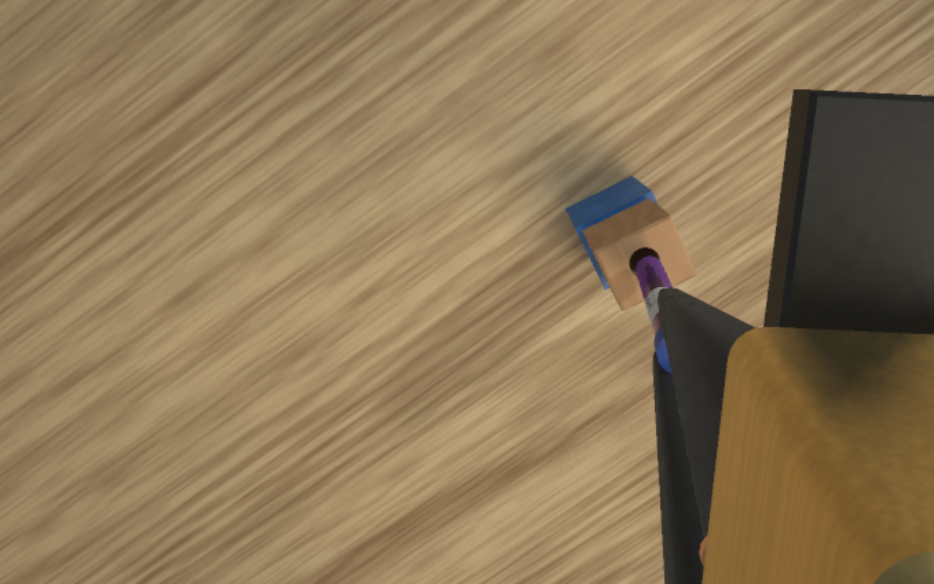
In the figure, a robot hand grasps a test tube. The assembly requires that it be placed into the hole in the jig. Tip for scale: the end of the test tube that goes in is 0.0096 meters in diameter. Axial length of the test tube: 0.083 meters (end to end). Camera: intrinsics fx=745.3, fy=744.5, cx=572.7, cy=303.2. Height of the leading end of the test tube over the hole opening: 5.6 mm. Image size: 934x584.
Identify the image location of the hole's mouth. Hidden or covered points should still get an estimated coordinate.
x=644, y=262
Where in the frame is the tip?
x=649, y=269
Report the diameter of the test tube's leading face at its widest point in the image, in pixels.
25 px
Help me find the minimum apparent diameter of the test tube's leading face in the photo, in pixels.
24 px
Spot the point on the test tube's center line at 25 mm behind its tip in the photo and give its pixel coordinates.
x=656, y=288
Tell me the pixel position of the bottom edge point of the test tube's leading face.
x=648, y=281
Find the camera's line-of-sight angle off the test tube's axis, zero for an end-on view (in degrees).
15°
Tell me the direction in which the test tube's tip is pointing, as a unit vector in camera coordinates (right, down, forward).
[0.01, -0.29, 0.96]
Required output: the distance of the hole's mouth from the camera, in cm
26.4 cm
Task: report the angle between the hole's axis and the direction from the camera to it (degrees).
18°
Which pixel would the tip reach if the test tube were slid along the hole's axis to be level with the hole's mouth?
x=646, y=265
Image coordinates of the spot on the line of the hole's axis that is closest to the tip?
x=647, y=266
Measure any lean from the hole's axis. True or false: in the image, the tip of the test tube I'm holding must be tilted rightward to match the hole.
False
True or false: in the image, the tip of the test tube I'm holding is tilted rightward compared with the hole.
True
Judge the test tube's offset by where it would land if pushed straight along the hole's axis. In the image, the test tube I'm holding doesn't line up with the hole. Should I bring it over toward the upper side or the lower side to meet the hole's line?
upper
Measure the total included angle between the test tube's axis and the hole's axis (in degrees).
6°
